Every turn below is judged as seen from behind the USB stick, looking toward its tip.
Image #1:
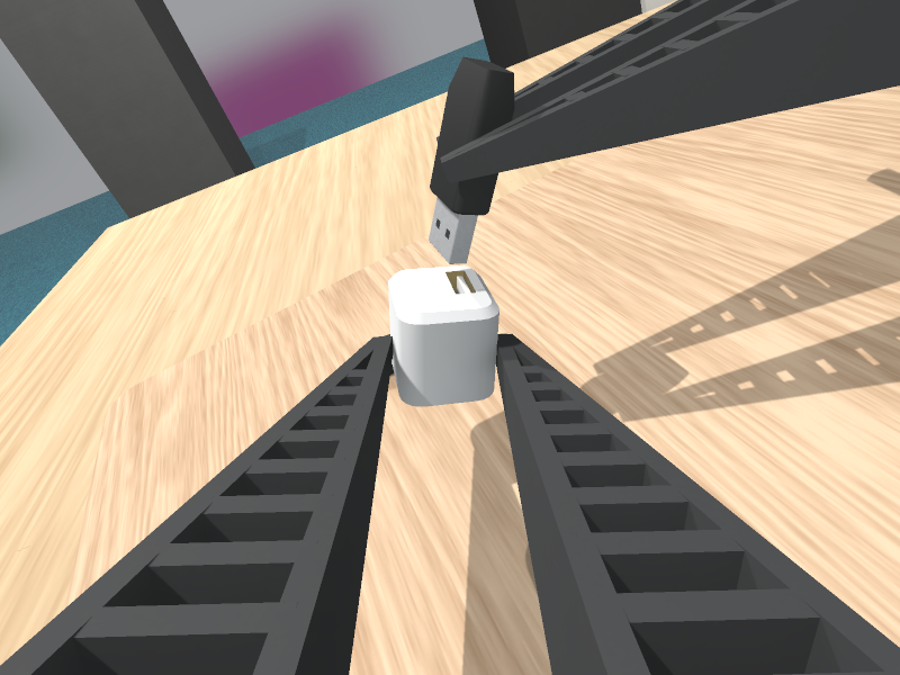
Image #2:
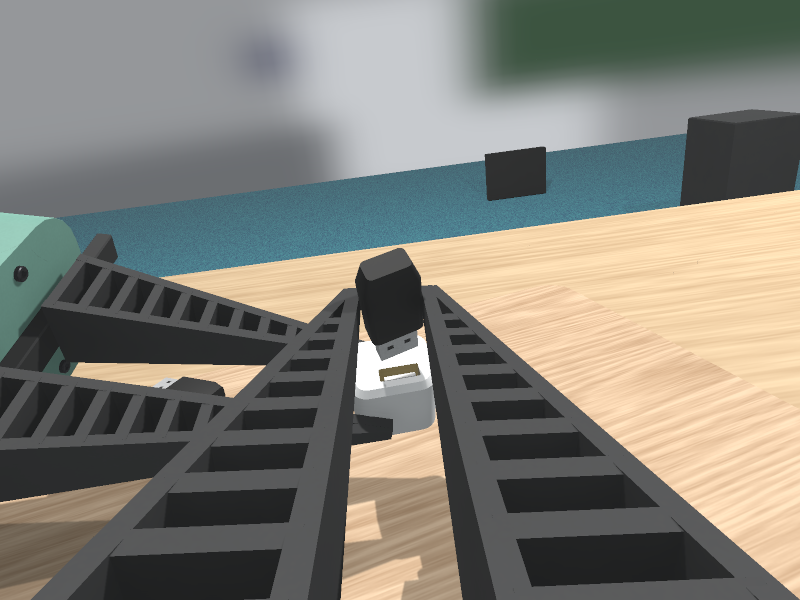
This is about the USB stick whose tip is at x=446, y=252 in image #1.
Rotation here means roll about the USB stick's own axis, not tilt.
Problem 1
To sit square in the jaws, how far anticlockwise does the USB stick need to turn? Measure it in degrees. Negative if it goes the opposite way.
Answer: -22
